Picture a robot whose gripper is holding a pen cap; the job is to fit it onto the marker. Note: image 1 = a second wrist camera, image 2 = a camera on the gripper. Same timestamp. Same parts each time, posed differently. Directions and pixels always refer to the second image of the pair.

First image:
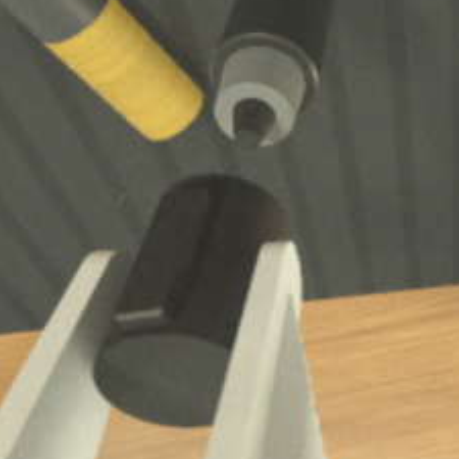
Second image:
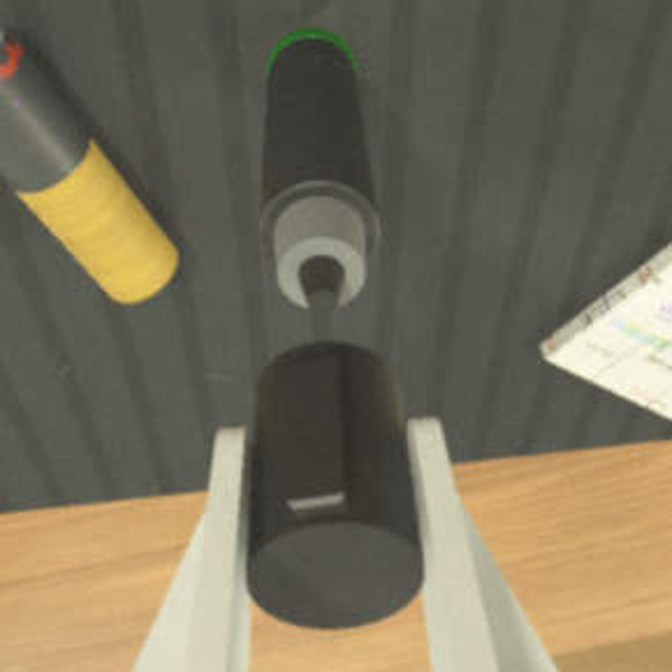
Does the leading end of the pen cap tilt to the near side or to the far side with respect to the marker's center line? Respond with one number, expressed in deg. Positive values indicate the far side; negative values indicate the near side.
0

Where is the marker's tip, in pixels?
[322, 303]

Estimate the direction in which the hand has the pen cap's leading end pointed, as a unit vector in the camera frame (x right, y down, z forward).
[-0.06, -0.63, 0.78]

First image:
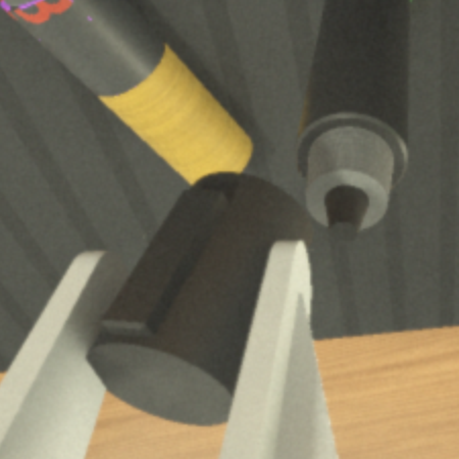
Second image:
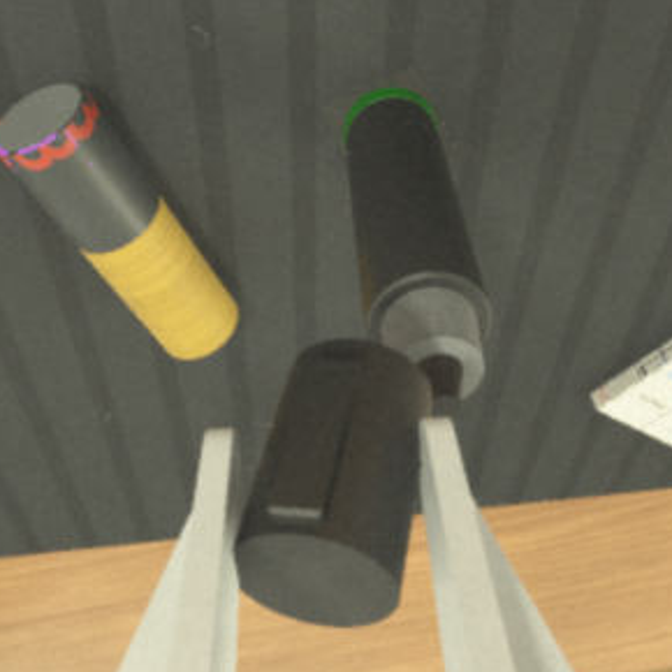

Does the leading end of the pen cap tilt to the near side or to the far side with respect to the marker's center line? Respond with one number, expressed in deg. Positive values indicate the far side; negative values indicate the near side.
-4

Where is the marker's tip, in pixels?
[445, 407]

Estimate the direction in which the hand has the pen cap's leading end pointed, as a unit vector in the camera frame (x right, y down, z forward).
[0.19, -0.69, 0.70]
